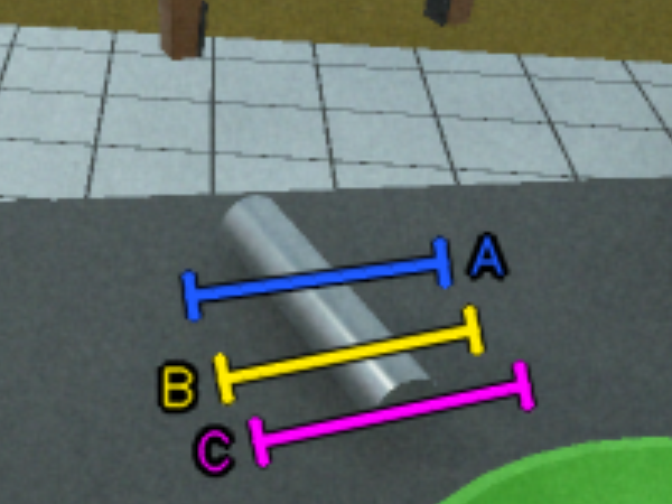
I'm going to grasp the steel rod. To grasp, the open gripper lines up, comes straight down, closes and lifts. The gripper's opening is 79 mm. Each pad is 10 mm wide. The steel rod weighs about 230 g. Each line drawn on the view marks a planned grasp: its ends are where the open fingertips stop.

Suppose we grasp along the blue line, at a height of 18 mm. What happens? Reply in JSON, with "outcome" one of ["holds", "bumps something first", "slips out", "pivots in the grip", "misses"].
{"outcome": "slips out"}
